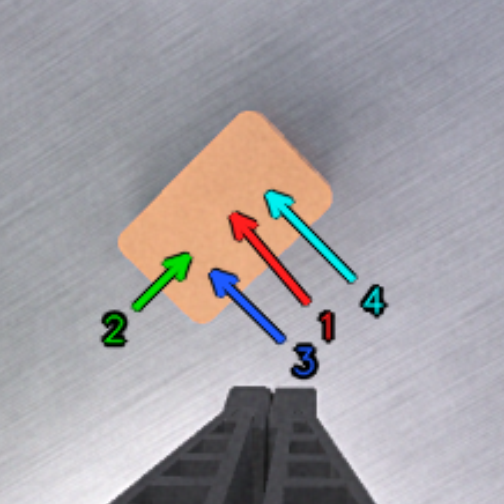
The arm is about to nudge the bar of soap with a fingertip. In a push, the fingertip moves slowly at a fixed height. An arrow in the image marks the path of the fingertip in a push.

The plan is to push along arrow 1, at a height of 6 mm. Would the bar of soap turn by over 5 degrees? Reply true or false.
false
